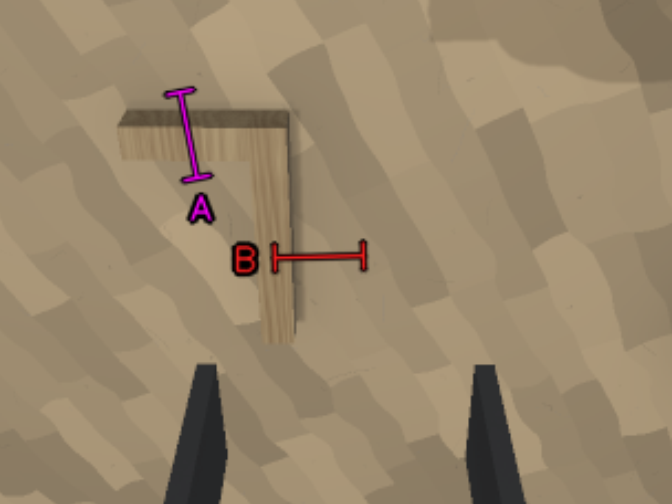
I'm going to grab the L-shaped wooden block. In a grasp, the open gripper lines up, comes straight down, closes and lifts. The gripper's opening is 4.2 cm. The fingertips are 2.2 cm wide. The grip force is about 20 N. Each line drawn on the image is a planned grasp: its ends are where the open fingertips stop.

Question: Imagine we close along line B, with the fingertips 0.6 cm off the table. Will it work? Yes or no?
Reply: No
